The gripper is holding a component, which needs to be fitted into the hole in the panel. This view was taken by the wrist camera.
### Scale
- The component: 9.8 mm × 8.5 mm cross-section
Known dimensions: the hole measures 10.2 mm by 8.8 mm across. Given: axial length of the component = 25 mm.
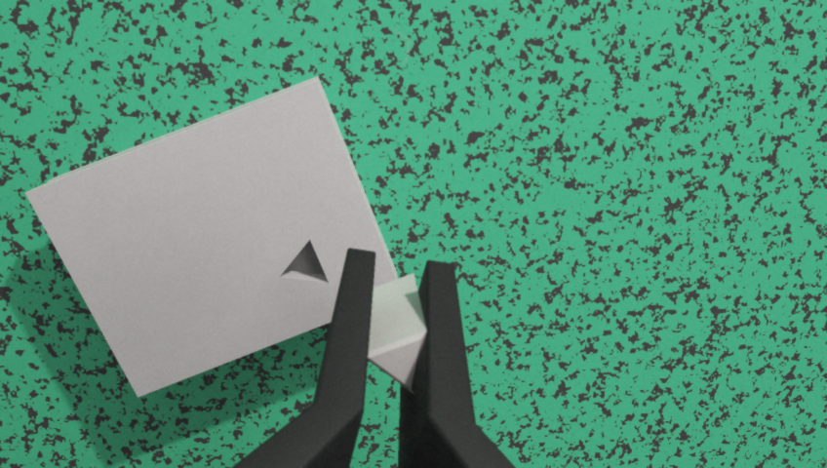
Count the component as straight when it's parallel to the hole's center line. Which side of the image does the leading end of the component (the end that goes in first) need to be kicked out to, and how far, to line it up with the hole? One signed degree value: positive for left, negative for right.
2°

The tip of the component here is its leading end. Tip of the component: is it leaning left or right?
Right.

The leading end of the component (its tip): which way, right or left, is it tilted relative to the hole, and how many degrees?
Right, 2°

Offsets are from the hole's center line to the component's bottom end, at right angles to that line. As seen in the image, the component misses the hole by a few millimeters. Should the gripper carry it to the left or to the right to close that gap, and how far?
To the left, 15.7 mm

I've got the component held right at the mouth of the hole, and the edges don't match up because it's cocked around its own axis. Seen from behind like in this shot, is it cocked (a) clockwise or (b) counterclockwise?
a

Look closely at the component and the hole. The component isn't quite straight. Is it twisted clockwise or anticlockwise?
clockwise

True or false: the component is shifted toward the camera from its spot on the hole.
True

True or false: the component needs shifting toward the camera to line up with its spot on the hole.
False

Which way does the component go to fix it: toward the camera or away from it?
Away from the camera, 2.2 mm.
